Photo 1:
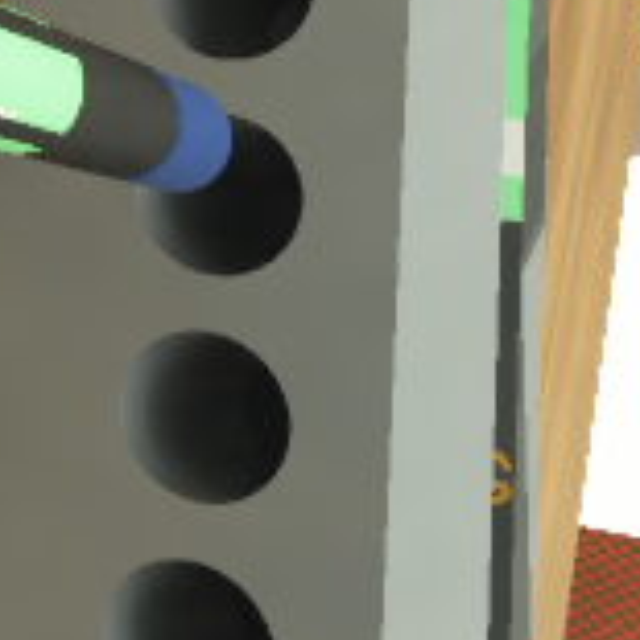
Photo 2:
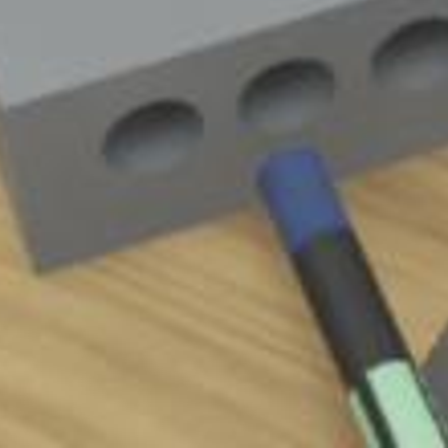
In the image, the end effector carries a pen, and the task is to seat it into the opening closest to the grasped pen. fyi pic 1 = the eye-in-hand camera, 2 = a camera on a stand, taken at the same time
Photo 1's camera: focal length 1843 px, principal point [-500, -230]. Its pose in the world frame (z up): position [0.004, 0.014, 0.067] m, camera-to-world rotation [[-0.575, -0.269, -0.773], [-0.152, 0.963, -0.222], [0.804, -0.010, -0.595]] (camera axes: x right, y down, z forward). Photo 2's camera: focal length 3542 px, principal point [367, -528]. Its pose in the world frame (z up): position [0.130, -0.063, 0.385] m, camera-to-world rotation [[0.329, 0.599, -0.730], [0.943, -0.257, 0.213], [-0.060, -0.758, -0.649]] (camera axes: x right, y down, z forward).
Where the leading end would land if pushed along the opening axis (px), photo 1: [212, 150]
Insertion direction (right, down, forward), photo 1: [0.57, 0.27, 0.77]

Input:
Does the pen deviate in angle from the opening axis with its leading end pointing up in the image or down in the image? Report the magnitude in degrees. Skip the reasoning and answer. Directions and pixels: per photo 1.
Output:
1 deg up

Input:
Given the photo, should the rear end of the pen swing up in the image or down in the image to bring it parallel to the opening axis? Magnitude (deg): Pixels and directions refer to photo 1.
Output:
1 deg up
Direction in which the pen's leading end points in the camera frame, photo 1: [0.58, 0.25, 0.78]
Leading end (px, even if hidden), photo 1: [177, 137]
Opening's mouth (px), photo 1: [217, 193]

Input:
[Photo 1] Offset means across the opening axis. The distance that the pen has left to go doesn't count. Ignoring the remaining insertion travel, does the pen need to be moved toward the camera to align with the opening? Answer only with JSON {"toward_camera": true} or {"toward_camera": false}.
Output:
{"toward_camera": true}
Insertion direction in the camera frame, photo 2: [-0.33, -0.60, 0.73]
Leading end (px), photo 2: [286, 165]
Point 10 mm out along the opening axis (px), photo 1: [183, 182]
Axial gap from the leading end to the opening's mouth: 10.4 mm
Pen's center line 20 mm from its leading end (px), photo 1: [97, 111]
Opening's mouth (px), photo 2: [287, 95]
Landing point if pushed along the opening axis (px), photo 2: [261, 106]
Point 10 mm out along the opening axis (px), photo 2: [311, 152]

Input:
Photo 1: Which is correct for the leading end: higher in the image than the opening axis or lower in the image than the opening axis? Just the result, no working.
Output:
Higher

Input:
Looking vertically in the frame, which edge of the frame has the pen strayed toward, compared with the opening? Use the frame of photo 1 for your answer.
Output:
The top edge
